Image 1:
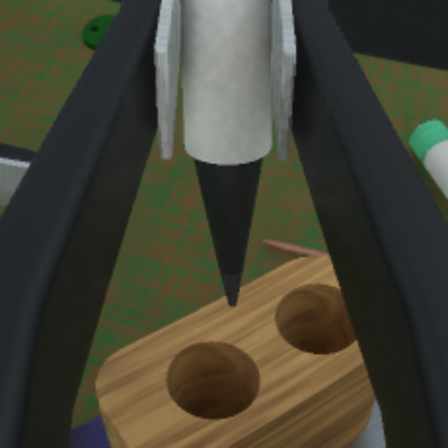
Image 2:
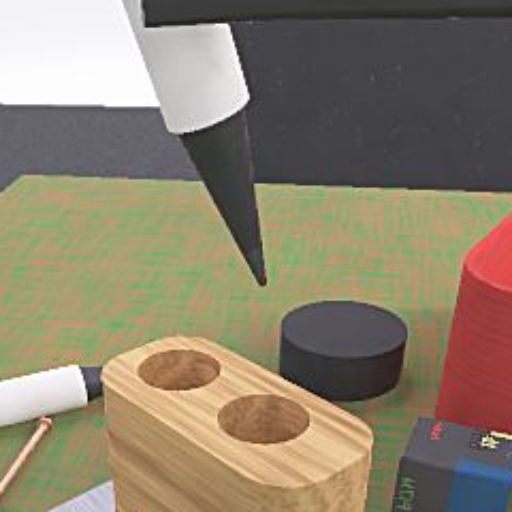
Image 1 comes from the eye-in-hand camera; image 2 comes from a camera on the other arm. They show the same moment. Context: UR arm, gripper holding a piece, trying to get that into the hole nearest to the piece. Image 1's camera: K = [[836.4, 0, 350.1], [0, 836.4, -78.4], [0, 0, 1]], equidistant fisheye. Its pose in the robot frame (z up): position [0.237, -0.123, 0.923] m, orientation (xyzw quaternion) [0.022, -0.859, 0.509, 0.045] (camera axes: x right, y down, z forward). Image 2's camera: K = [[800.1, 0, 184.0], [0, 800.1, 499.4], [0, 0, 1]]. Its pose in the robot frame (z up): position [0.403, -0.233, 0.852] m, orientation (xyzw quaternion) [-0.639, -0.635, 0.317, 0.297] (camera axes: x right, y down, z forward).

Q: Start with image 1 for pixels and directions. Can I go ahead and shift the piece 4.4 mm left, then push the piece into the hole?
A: Not yet. Tilt the piece's tail end 18.6 degrees toward the camera, pivoting on its lower end. Then make that move, and guide it straight in.
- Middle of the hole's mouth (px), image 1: (213, 379)
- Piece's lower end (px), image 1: (232, 304)
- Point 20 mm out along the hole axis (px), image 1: (211, 332)
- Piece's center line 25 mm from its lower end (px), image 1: (229, 196)
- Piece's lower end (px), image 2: (263, 284)
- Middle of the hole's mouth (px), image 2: (263, 418)
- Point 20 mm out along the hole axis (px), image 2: (266, 337)
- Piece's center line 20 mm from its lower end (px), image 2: (234, 193)
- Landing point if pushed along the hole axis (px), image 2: (258, 408)
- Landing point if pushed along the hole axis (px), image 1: (232, 378)
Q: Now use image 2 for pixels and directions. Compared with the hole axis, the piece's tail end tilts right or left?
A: Left
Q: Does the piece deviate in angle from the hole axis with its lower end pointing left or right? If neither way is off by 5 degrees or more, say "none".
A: Right
